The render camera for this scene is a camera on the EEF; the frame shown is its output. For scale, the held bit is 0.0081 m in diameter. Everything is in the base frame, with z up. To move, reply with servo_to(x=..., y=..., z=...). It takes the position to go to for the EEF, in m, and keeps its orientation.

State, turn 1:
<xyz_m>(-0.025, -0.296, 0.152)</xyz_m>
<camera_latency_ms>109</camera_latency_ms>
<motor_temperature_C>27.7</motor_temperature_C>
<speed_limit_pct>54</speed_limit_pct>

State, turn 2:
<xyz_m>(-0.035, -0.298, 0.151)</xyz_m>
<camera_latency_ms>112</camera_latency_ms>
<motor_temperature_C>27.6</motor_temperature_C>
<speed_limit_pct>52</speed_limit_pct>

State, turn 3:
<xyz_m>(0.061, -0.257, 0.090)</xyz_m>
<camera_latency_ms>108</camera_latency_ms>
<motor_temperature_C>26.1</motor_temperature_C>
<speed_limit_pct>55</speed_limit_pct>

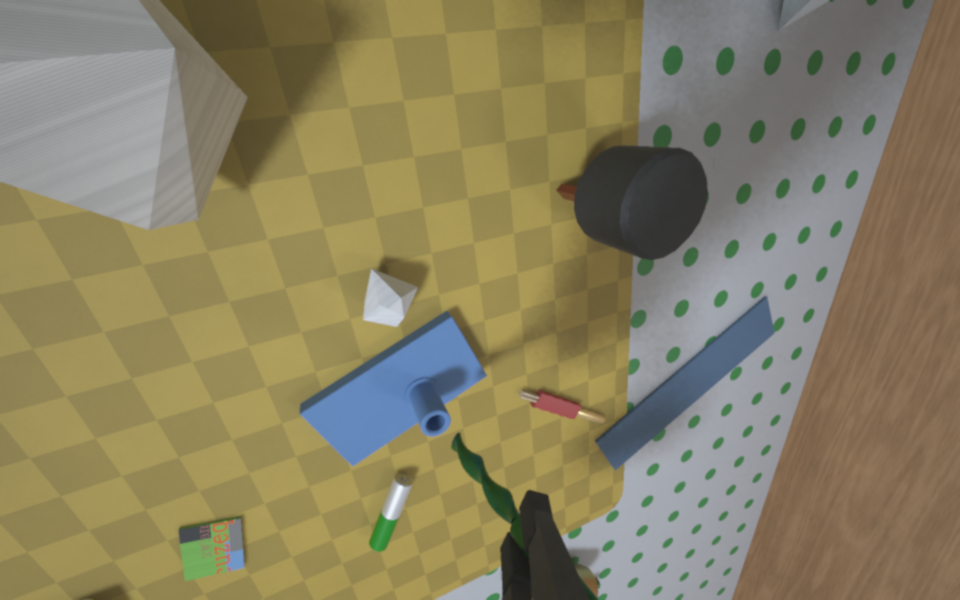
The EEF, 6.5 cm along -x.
servo_to(x=-0.004, y=-0.257, z=0.090)

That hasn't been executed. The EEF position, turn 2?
(-0.035, -0.298, 0.151)

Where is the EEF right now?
(0.061, -0.257, 0.090)
